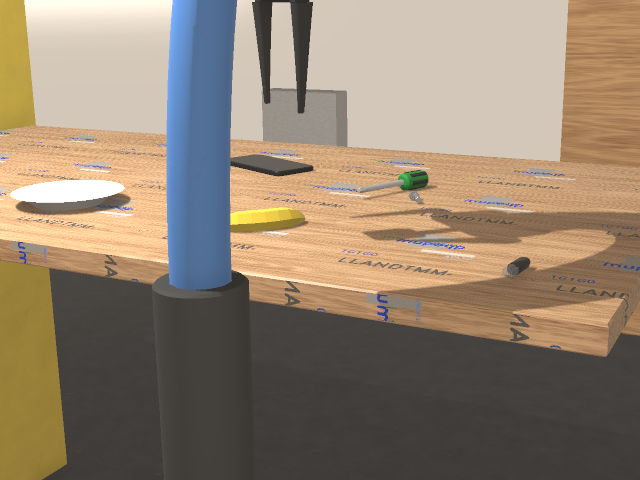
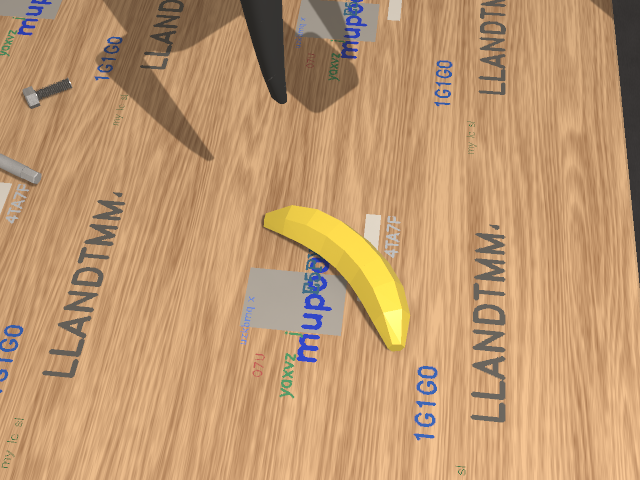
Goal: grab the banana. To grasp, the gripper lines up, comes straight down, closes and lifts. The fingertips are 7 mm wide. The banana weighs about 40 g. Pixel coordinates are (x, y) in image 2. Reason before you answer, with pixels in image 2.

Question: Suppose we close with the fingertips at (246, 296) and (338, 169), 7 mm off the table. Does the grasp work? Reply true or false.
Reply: Way in: clear.
The fingers overlap it by 14 mm from their tips.
Width at the pads: 23 mm
Once gripped, the pads press on it about 10° from head-on.
Weight: about 40 g
Center of mass: (347, 260), 40 mm horizontally from the middle of where it's gripped
The pads can hold that.
Answer: true
